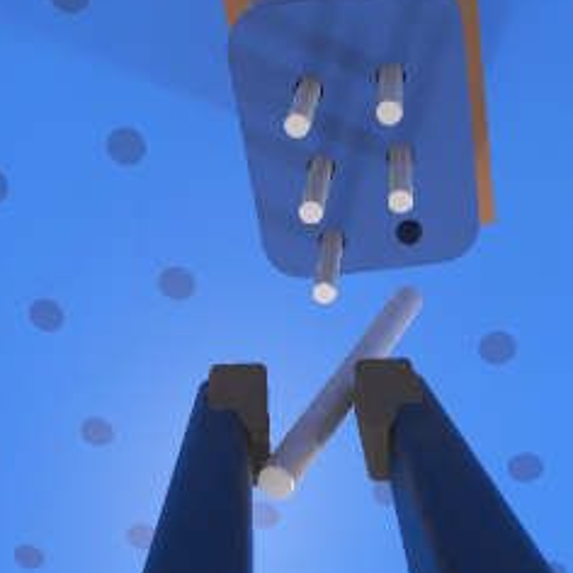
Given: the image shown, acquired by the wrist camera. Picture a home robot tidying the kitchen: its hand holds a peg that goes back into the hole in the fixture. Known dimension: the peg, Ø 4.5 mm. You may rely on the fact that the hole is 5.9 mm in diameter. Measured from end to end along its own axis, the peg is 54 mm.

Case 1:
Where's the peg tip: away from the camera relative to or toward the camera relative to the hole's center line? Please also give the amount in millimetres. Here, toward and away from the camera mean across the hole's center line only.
12.6 mm toward
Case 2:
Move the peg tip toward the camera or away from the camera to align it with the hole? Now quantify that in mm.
12.6 mm away
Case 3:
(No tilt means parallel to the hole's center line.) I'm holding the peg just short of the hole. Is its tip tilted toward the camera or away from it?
Away from the camera.
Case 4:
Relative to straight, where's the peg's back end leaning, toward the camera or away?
It's leaning toward the camera.
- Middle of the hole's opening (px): (409, 232)
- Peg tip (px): (408, 299)
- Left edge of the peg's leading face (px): (394, 298)
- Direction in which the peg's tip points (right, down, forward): [0.39, -0.41, 0.82]
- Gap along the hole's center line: 61.9 mm
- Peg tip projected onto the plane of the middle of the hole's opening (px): (406, 176)
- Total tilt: 16°
